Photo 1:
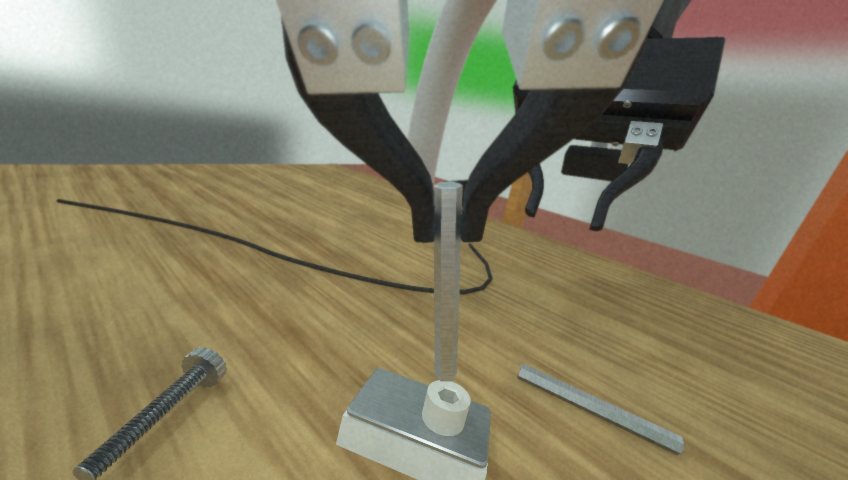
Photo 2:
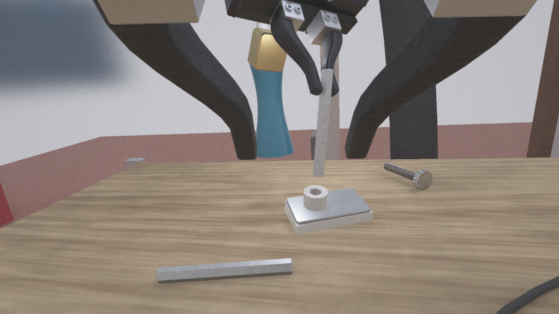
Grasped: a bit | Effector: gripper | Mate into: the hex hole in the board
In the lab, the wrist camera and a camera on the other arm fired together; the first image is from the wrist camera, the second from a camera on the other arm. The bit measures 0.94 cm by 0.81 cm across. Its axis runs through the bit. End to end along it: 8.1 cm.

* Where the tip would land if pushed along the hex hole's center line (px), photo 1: (440, 397)
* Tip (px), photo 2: (318, 176)

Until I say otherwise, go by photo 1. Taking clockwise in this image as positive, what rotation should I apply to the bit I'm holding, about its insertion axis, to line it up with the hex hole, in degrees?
+16°

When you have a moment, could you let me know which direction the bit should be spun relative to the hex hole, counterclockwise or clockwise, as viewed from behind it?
Clockwise

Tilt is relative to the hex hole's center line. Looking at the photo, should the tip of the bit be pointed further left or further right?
It should be pointed further left.
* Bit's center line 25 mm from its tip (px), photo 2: (320, 144)
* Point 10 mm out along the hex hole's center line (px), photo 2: (315, 180)

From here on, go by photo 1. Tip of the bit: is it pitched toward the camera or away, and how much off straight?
Away, 14°

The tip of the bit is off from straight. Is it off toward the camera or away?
away
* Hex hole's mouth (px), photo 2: (315, 191)
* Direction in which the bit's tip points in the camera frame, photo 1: [0.02, 0.92, 0.40]
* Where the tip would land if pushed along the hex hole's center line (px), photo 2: (317, 188)
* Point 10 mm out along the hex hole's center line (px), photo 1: (453, 374)
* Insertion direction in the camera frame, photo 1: [-0.20, 0.96, 0.20]
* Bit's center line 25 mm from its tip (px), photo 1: (446, 326)
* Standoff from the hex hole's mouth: 11.4 mm
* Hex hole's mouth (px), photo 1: (448, 394)

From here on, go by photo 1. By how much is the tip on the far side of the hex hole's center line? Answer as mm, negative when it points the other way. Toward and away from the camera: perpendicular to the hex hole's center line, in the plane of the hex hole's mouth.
-3.7

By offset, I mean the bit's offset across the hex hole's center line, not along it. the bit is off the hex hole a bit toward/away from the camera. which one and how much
toward, 3.7 mm
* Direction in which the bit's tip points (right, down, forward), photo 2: [-0.06, 0.98, 0.17]
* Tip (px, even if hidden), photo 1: (445, 374)

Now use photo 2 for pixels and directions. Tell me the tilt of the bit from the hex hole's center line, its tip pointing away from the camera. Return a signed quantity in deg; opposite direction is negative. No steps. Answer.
-17

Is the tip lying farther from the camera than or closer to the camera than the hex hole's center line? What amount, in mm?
4.7 mm farther
